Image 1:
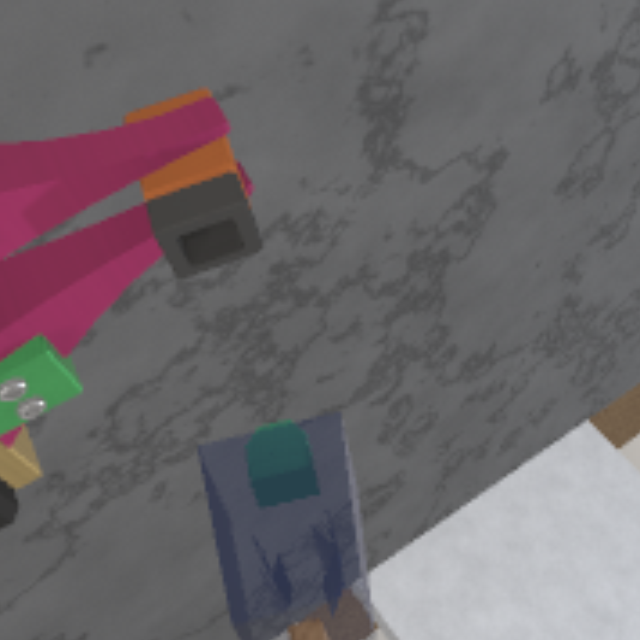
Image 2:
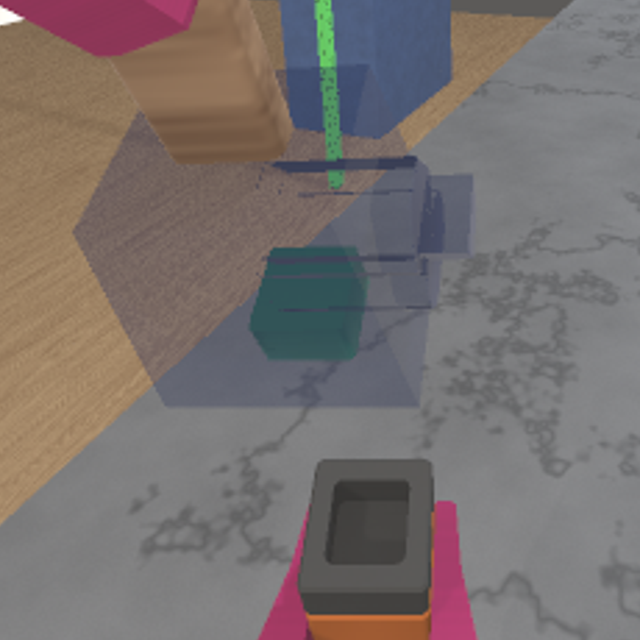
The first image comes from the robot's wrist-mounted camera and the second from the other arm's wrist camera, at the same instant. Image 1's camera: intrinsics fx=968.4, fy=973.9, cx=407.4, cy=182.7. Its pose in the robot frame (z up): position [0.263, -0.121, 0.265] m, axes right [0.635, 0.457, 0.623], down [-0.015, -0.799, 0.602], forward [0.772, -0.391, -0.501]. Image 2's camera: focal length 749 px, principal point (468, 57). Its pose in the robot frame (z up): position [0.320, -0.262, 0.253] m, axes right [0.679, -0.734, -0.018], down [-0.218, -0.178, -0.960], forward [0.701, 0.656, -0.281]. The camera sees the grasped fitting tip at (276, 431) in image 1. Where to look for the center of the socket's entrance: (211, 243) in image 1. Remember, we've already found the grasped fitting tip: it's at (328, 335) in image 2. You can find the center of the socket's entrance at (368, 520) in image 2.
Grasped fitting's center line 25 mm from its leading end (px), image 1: (305, 612)
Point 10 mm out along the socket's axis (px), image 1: (226, 294)
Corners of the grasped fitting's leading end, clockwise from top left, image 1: (256, 427), (290, 418), (295, 435), (262, 443)
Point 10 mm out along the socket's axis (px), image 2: (361, 478)
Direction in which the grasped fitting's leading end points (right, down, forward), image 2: [0.13, 0.75, 0.65]
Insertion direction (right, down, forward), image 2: [0.00, 0.82, 0.57]
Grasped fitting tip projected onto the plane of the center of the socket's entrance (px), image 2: (358, 508)
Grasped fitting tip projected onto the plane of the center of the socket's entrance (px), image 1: (217, 235)
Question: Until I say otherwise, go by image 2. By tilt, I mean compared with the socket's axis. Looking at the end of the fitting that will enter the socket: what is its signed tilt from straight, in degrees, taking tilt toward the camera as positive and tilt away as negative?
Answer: -4°
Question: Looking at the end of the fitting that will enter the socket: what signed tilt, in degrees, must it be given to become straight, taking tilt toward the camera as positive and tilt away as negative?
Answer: 4°
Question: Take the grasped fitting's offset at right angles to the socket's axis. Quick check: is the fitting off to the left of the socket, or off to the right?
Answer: It's off to the left.
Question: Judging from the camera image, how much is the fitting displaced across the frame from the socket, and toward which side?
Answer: 0.9 mm toward the left
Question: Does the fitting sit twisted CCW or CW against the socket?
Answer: It sits twisted 4° CW.
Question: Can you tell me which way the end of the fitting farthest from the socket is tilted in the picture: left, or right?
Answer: Left
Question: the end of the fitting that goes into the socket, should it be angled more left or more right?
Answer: left
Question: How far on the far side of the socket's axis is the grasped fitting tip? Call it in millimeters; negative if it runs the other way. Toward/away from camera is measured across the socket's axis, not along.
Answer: 1.7
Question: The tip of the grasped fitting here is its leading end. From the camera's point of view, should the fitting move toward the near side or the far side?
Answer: Toward the near side.
